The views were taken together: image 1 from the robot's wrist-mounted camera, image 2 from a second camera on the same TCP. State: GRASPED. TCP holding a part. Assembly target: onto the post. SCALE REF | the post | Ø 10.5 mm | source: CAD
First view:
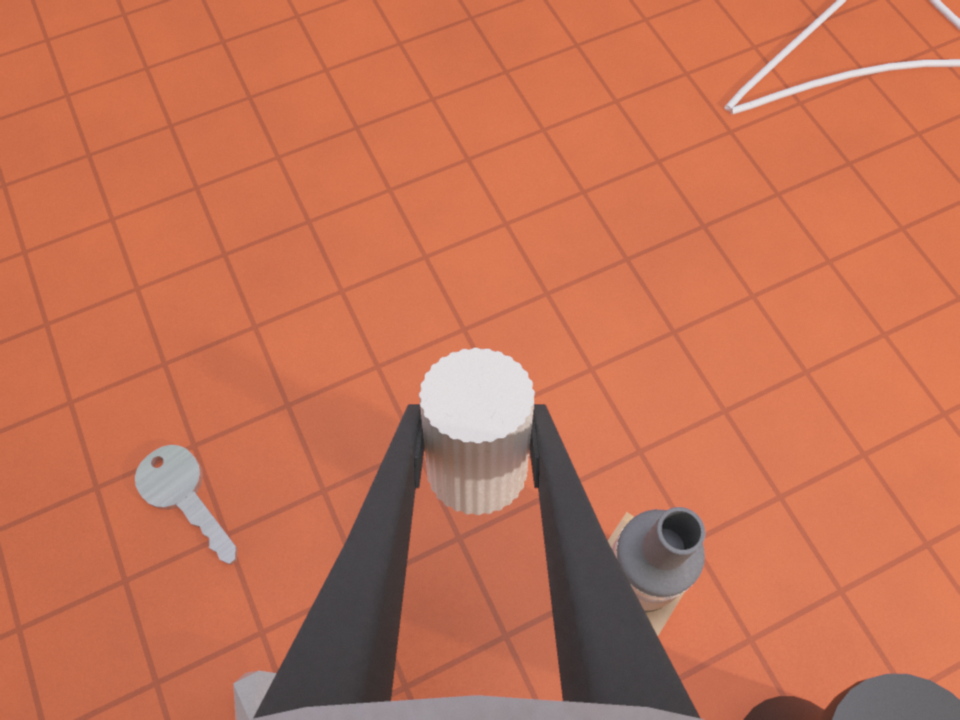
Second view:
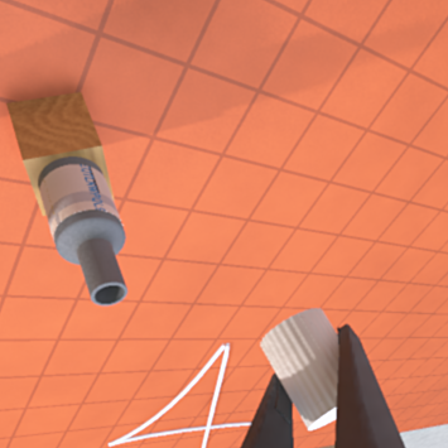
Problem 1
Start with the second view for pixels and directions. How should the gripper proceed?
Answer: Tilt the part's back end 5 degrees left and 11 degrees to the near side, pivoting on its leading end. Shift the part 40 mm left and 19 mm to the far side. Then push it straight on.

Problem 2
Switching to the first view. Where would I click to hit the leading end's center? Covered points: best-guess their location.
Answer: (476, 469)

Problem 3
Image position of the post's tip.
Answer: (681, 530)

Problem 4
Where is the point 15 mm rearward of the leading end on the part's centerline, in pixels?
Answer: (476, 421)

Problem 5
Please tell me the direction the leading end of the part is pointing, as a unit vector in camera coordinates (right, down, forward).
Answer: [0.00, 0.60, 0.80]

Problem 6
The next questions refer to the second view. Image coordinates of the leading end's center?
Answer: (291, 328)

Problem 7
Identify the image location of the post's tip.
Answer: (109, 294)

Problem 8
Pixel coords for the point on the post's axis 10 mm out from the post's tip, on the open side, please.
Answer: (118, 321)

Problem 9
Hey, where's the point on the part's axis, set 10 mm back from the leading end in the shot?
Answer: (312, 363)

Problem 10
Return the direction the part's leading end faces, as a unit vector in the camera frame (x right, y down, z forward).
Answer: [-0.50, -0.82, 0.28]

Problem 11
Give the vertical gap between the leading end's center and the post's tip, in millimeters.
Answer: 44

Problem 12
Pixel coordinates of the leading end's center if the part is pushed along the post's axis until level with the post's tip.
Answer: (227, 202)

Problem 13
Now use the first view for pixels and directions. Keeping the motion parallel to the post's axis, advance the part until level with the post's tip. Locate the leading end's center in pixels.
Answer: (477, 530)
